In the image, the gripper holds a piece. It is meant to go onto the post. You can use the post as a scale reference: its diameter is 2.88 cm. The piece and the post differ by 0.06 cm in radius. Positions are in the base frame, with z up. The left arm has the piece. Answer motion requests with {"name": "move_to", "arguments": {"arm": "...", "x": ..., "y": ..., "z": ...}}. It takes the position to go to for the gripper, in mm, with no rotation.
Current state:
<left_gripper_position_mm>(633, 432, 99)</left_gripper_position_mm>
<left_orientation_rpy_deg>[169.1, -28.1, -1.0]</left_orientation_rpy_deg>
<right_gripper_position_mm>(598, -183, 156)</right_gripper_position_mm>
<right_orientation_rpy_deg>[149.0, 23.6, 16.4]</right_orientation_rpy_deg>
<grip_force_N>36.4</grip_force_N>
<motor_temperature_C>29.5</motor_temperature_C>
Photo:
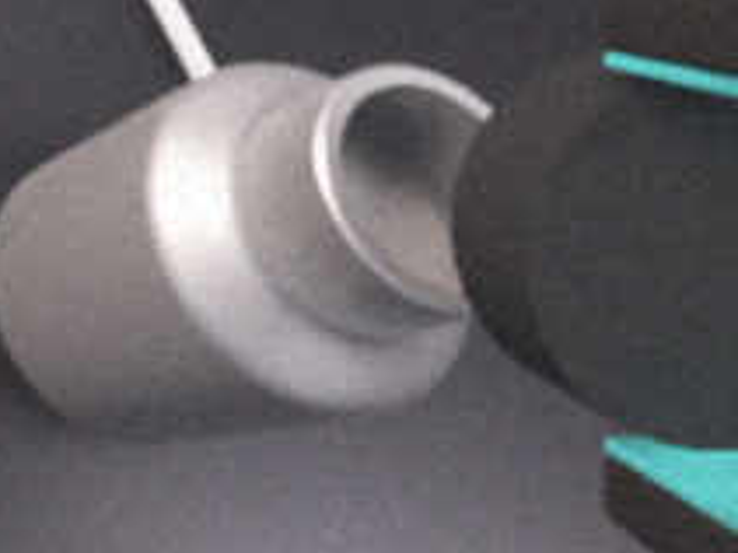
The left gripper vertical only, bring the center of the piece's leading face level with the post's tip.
{"name": "move_to", "arguments": {"arm": "left", "x": 633, "y": 432, "z": 81}}
